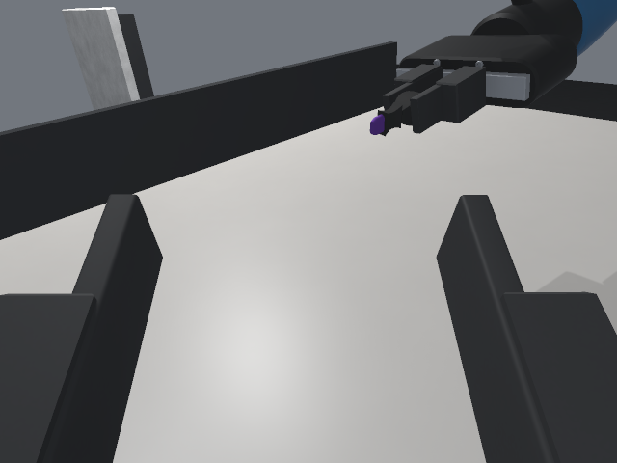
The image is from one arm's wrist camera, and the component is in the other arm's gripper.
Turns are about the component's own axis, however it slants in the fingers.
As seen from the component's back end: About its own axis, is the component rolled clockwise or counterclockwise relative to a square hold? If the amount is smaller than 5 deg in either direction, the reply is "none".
counterclockwise

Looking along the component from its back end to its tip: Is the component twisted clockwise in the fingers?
no
